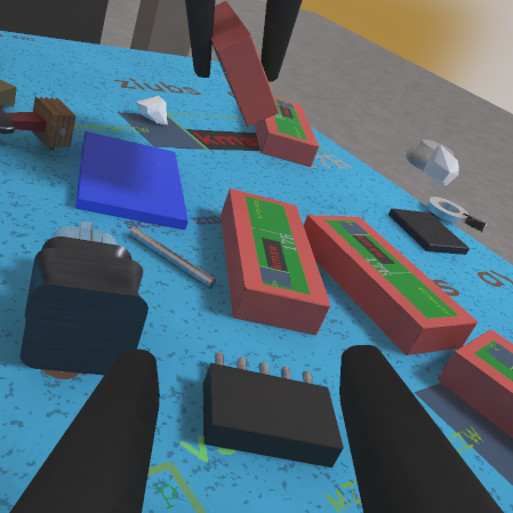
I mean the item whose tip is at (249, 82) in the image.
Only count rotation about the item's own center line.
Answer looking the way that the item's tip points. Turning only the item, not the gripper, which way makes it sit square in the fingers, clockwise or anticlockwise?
Anticlockwise
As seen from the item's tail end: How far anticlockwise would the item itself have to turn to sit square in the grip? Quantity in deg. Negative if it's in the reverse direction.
27
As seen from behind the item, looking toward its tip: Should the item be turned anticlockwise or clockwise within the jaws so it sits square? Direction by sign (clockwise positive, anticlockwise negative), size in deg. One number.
-27
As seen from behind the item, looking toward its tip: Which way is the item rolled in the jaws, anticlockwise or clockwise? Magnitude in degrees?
Clockwise, 27°
